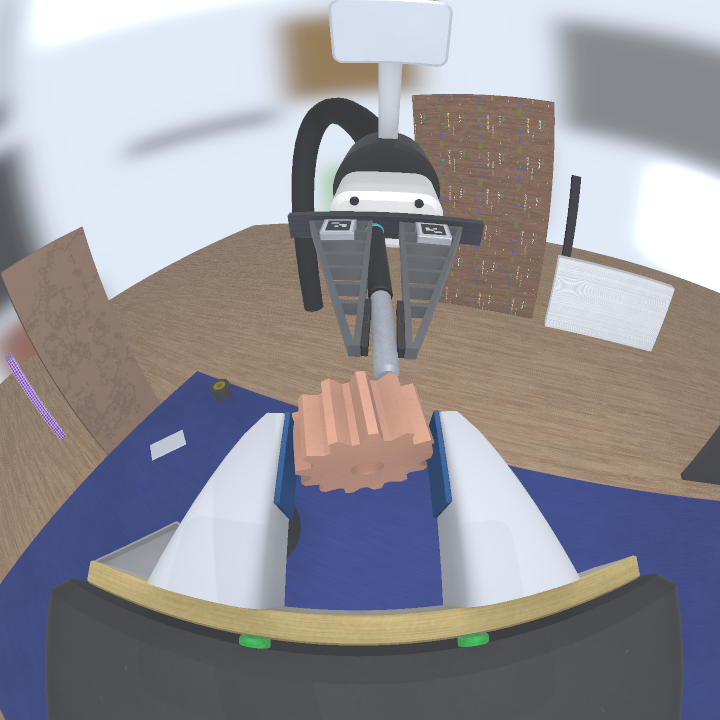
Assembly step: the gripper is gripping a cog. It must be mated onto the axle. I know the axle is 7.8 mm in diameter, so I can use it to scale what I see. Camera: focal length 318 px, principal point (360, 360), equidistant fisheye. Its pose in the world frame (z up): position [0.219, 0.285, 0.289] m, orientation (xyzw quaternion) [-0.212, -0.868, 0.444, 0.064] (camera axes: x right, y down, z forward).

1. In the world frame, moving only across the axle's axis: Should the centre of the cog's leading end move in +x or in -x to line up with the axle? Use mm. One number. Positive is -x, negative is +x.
8

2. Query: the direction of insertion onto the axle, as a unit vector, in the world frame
[-0.43, -0.88, 0.20]

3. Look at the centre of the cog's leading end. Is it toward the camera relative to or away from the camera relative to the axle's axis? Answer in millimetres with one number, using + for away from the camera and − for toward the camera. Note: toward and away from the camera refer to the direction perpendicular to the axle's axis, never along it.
-1

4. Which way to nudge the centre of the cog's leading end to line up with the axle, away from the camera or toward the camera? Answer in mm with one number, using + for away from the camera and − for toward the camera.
1

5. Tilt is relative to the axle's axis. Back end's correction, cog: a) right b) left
b

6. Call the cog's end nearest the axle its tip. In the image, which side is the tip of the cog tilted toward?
Left

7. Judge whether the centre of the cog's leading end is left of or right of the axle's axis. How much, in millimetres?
Left, 9 mm

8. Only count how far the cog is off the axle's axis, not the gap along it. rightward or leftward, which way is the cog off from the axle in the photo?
leftward
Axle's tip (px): (387, 376)
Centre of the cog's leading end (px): (356, 413)
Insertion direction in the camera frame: [0.00, -0.75, 0.66]
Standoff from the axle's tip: 13 mm
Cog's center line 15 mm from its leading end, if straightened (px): (356, 465)
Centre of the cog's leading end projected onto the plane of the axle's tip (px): (357, 374)
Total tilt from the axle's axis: 9°
